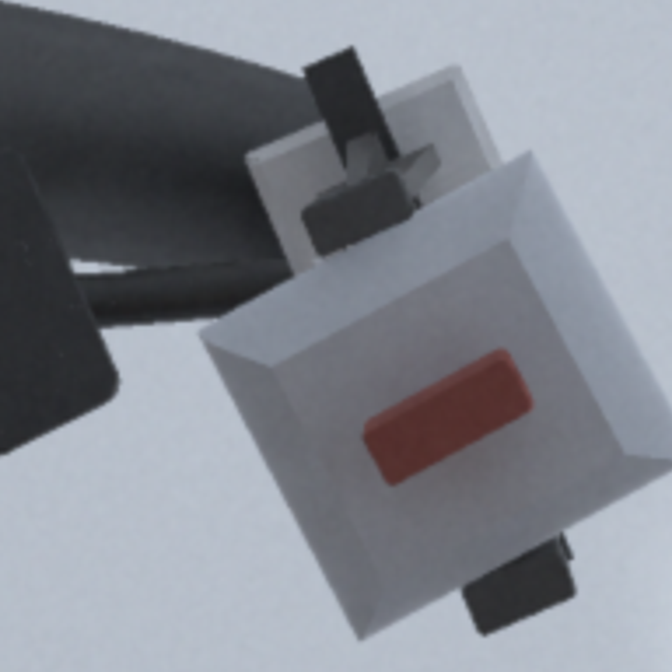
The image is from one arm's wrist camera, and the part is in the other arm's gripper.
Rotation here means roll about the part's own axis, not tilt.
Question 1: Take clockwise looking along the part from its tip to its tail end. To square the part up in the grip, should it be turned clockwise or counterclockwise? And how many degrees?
Clockwise, 5 deg

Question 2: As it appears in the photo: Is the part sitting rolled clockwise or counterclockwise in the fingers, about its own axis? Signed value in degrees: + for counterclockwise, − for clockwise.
5
